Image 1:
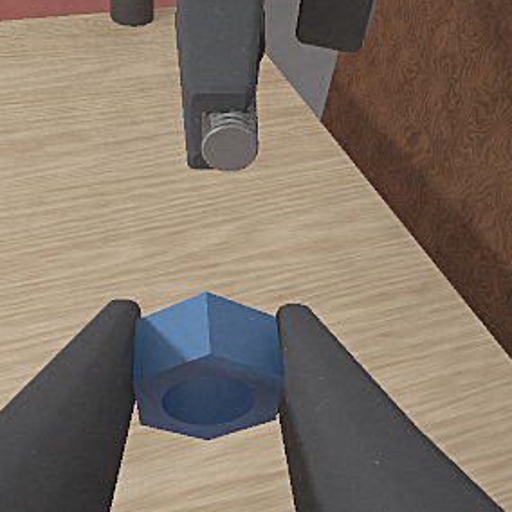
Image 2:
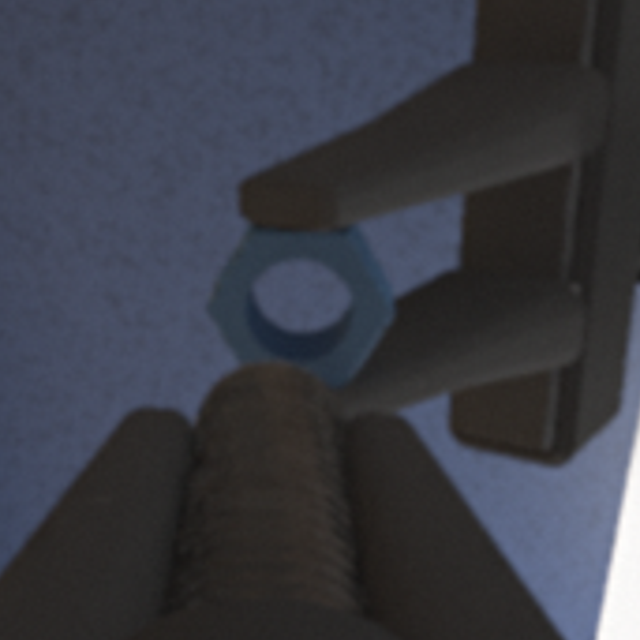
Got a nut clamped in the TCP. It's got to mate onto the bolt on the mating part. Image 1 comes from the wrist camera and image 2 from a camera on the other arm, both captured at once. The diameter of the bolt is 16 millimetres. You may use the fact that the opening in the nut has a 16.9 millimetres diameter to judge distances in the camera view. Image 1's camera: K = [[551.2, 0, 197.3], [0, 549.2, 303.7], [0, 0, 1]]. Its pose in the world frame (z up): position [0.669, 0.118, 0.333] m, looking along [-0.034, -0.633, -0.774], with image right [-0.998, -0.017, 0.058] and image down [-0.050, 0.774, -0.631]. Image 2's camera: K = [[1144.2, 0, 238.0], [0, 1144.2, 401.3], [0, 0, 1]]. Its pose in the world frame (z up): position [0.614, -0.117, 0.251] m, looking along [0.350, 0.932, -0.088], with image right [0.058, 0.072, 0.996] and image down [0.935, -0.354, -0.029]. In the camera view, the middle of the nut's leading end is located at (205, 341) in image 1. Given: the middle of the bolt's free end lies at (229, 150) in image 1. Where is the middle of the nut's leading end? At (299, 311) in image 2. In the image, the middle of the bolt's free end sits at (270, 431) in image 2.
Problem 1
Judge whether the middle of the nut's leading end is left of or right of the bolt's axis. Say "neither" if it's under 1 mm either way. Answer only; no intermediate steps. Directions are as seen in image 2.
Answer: Right
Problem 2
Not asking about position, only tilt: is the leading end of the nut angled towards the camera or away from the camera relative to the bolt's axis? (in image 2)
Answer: Away
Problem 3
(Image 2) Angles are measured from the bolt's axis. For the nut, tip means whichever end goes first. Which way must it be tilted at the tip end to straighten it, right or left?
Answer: right
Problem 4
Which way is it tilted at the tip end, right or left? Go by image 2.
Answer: left
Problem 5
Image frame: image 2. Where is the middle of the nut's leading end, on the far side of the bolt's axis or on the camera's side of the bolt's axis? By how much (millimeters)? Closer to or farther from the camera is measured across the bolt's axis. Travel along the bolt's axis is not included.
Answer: Far side, 5.3 mm
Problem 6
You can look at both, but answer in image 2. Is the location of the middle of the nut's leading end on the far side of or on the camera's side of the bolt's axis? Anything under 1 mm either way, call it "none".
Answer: Far side
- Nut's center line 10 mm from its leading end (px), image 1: (207, 384)
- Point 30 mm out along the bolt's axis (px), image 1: (230, 229)
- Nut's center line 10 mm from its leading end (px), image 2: (302, 291)
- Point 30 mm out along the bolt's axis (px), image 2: (271, 344)
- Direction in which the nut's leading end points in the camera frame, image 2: [-0.10, 0.41, -0.91]
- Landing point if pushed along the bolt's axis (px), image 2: (309, 478)
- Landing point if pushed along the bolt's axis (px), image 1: (211, 137)
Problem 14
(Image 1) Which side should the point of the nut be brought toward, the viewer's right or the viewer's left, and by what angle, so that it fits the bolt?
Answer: The viewer's right, 4°
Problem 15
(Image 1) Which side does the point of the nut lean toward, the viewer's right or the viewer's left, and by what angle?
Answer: The viewer's left, 4°
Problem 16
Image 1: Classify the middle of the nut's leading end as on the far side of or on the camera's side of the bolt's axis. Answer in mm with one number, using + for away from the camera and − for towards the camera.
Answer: -4.3
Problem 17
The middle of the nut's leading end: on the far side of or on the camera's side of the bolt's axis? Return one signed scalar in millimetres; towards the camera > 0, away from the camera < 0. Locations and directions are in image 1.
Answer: 4.3
